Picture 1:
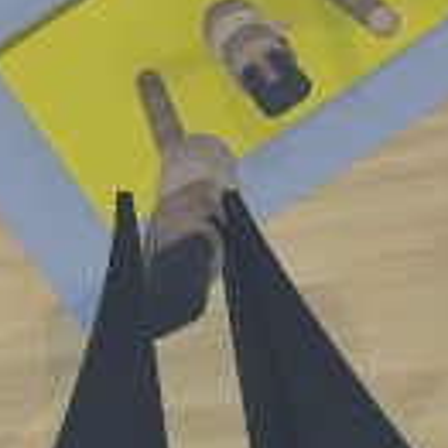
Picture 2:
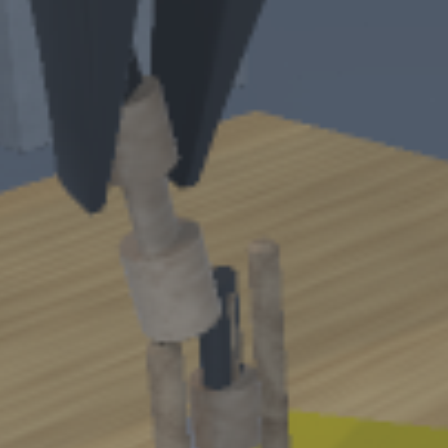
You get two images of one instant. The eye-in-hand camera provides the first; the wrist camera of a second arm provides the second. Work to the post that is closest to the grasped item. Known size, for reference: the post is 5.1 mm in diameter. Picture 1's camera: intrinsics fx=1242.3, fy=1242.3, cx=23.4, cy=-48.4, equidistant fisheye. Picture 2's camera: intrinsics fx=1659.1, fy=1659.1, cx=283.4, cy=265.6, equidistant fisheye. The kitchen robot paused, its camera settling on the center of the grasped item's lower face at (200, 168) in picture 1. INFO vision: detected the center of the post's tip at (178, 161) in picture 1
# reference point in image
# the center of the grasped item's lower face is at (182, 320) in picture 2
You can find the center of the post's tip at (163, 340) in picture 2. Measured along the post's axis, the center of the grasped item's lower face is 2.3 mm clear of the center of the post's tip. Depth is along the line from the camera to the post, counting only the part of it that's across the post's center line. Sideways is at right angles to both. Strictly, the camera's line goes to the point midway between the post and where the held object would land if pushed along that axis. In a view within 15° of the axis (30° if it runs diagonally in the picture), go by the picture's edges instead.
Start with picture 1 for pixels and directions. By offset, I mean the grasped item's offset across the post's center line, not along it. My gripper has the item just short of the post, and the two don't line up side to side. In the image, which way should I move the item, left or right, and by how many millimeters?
Left, 2.6 mm
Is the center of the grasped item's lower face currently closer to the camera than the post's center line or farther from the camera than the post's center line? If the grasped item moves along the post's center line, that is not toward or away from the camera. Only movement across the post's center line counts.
farther
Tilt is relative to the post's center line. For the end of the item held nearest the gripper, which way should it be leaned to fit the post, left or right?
right
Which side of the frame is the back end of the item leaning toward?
Left
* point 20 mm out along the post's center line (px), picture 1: (196, 206)
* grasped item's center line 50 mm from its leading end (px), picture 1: (171, 309)
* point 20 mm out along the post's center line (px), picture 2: (151, 203)
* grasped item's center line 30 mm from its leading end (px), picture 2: (128, 126)
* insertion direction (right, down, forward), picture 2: [0.05, 0.93, 0.38]
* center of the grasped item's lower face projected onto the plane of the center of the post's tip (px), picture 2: (183, 335)
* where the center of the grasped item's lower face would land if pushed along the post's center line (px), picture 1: (198, 163)
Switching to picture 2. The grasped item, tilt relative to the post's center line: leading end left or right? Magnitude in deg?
right, 9.6 degrees
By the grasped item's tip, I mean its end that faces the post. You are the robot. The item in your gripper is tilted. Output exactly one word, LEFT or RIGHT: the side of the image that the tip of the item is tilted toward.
RIGHT
